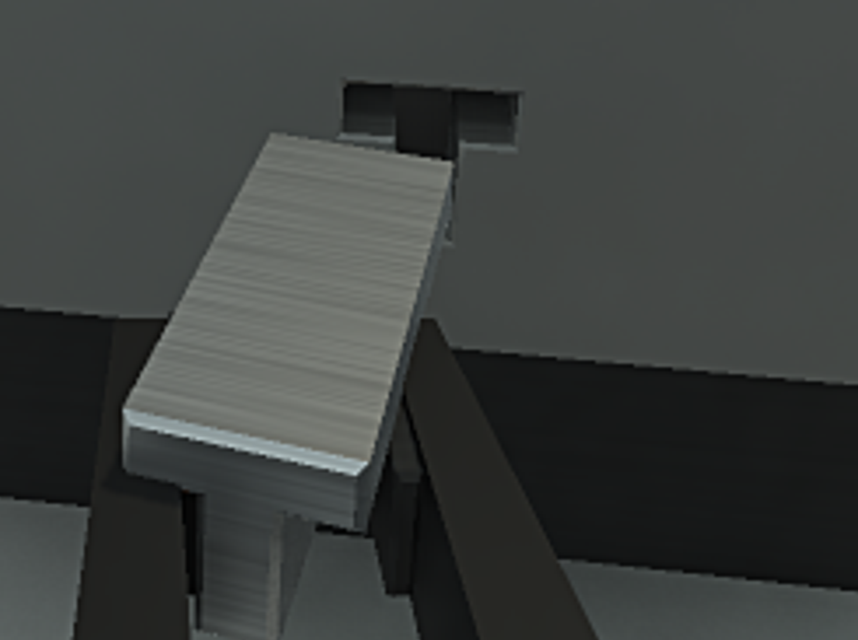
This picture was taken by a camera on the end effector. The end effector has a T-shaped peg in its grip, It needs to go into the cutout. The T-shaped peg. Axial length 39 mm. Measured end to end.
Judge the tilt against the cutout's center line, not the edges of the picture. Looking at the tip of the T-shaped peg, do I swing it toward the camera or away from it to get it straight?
Toward
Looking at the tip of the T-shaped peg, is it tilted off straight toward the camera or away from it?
Away
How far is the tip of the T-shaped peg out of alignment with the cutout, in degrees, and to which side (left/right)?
10 degrees, right
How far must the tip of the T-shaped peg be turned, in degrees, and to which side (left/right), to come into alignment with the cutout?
10 degrees, left
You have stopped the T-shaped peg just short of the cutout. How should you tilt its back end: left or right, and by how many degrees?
Right, 10°
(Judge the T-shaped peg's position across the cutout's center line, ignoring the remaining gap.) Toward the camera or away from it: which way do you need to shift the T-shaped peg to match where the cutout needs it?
Away
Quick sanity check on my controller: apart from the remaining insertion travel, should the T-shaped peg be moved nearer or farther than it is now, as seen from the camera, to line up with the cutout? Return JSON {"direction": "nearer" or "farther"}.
{"direction": "farther"}
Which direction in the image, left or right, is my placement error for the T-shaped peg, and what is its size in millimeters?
Left, 5.9 mm
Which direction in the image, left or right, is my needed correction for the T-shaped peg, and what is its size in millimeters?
Right, 5.9 mm
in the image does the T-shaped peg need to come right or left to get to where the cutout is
right
